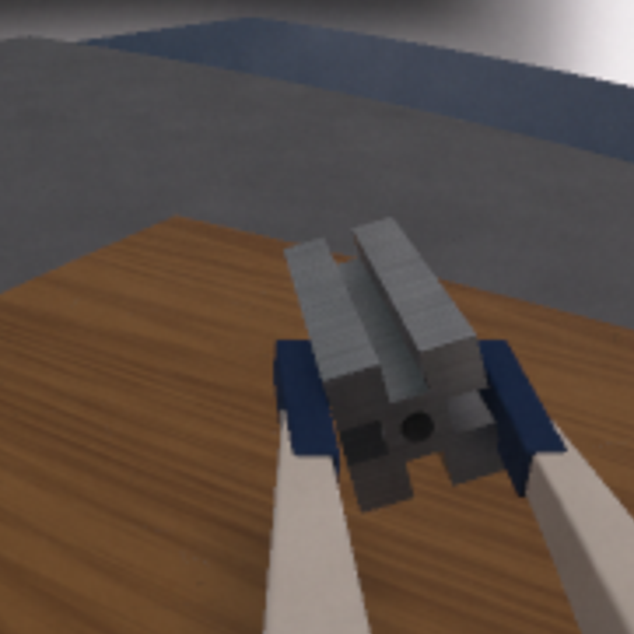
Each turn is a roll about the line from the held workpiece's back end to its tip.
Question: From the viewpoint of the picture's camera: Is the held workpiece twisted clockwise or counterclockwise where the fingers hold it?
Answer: counterclockwise
